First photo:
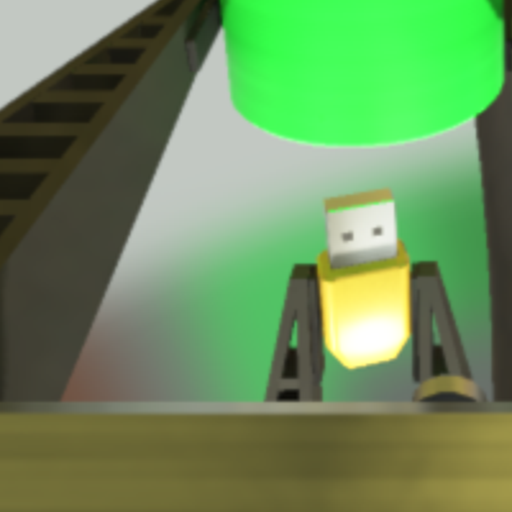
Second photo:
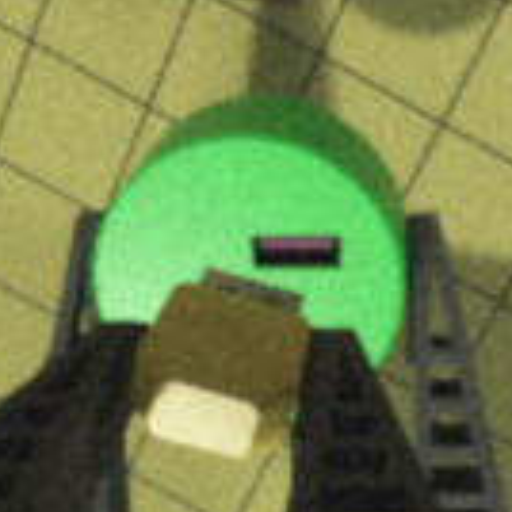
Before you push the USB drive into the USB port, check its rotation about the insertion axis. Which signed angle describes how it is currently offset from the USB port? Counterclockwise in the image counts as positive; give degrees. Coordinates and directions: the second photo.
-17°
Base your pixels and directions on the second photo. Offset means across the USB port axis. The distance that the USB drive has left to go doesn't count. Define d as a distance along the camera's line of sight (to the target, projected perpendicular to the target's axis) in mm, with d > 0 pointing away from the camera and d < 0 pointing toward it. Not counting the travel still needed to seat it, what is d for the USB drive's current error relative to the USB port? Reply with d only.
-3
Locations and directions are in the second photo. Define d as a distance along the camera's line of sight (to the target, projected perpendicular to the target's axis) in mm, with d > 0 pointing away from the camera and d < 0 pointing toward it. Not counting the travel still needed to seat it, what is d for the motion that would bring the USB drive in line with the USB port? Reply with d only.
3
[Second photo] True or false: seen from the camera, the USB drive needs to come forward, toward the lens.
False
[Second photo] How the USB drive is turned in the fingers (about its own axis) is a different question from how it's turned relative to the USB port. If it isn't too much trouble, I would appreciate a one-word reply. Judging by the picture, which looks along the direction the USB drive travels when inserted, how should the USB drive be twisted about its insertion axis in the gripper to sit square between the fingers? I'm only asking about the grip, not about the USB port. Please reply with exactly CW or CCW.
CCW
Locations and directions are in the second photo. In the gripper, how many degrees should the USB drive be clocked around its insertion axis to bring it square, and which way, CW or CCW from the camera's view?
15° CCW
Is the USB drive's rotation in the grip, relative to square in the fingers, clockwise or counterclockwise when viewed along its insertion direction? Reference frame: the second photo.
Clockwise
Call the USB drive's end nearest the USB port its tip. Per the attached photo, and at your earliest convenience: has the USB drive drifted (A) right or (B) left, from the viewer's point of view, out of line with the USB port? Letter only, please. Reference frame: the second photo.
B
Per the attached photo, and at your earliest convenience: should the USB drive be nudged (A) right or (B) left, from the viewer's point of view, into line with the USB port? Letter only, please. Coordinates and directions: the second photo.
A
